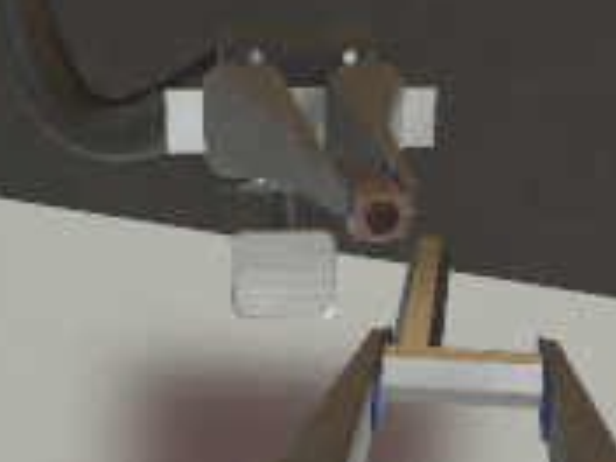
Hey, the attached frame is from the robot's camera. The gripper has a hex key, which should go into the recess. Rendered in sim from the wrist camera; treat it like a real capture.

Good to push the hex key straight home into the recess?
Not yet. Swing the hex key's tail end 19° to the right, pivoting on its leading end. Move the hex key 7 mm to the left and 4 mm toward the top of the picture. Then guide it straight in.
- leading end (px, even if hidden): (431, 252)
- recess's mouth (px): (382, 217)
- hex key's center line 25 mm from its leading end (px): (424, 292)
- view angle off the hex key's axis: 20°
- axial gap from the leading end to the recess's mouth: 18 mm
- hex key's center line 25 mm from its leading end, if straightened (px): (464, 289)
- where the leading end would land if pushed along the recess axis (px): (410, 230)
